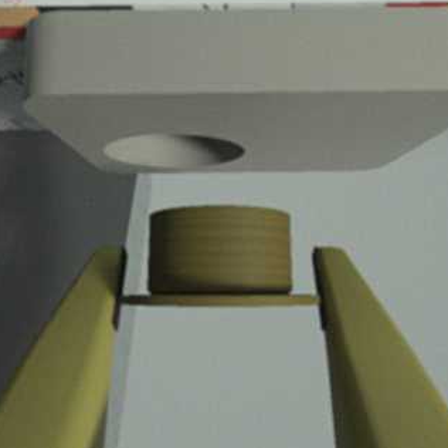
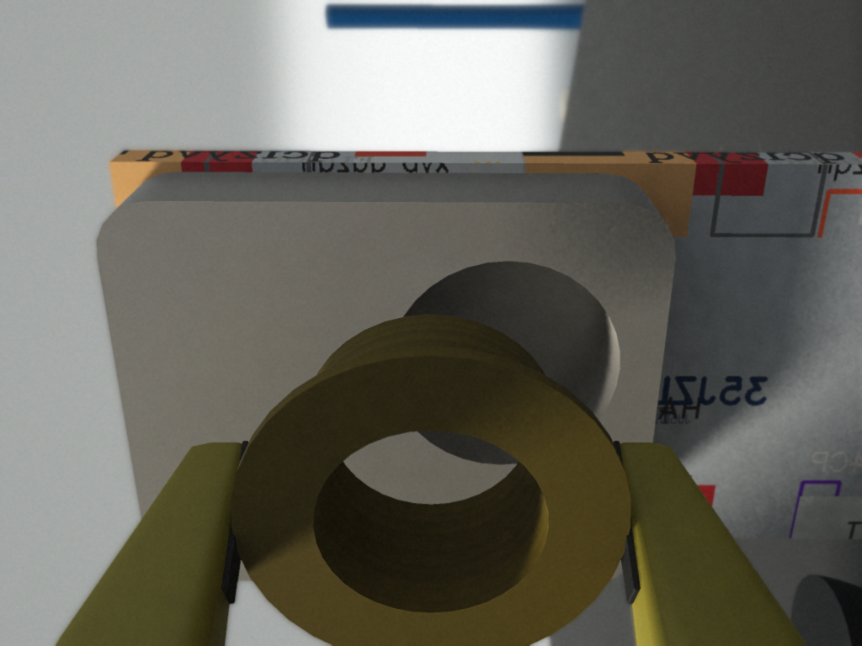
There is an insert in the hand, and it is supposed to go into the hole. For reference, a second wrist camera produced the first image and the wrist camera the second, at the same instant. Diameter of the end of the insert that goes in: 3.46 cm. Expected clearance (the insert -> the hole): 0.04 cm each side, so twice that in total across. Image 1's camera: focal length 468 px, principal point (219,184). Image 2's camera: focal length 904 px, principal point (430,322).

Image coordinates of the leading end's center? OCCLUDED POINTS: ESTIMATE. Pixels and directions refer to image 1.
(219,217)
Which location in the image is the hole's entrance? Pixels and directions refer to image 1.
(175,153)
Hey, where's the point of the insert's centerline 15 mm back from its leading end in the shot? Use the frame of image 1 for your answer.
(219,279)
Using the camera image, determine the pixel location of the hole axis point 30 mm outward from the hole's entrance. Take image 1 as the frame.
(174,273)
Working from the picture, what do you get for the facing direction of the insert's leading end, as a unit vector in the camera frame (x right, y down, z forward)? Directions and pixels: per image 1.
[0.00, -0.98, 0.22]
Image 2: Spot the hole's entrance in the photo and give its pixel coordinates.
(504,368)
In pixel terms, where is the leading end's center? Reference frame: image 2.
(430,425)
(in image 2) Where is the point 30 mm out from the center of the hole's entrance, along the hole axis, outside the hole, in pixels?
(519,483)
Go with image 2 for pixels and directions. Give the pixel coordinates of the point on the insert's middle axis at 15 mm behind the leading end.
(430,496)
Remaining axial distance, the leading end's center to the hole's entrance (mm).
16.4 mm
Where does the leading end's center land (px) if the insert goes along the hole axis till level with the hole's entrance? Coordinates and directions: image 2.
(432,368)
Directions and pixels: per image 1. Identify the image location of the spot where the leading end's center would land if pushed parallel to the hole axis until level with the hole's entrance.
(218,152)
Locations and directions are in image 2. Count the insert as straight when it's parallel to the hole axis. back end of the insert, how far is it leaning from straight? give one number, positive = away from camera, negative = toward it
+3°
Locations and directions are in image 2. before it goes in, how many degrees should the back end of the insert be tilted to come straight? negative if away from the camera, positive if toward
+3°
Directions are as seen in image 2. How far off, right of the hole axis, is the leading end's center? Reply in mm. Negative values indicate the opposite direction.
-11.0
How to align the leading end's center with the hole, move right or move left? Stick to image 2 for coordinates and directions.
right
